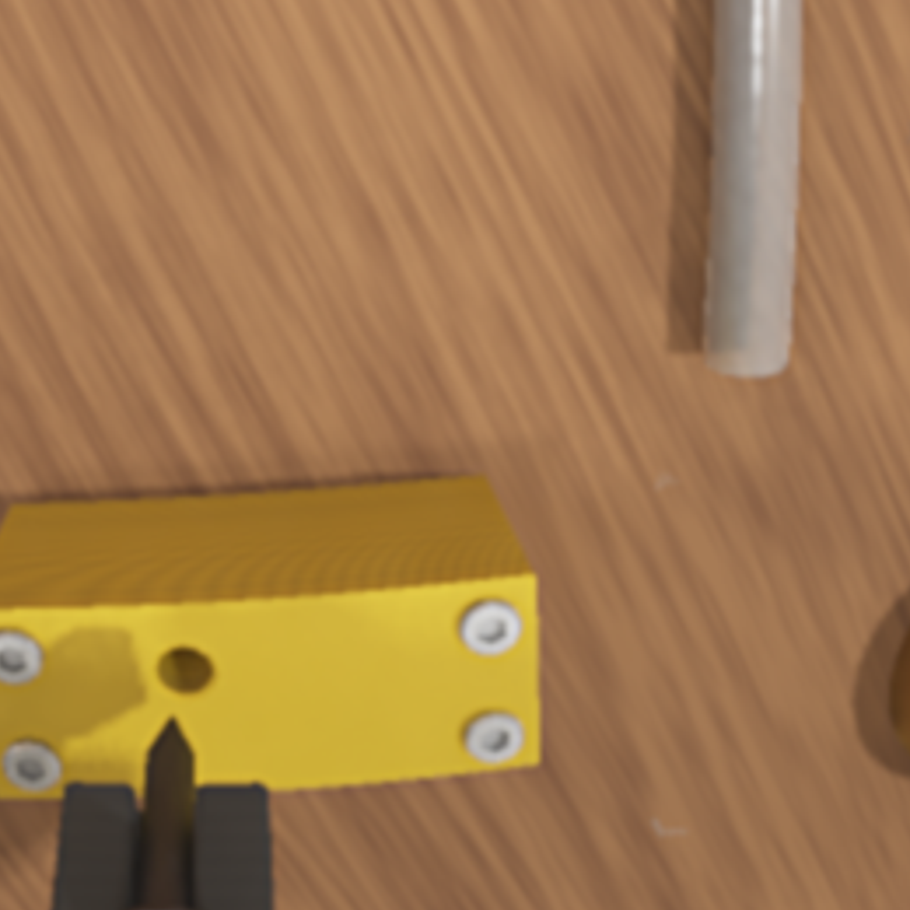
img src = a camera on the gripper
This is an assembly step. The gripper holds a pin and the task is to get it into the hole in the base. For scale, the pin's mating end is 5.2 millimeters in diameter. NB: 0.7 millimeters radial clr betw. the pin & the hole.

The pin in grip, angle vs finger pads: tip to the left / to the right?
left
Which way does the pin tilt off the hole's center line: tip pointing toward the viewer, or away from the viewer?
toward
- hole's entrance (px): (184, 673)
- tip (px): (172, 717)
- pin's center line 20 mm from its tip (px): (167, 827)
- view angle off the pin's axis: 33°
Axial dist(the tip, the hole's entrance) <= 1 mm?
no
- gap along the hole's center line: 10 mm
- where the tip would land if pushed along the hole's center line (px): (177, 673)
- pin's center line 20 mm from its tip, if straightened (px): (160, 821)
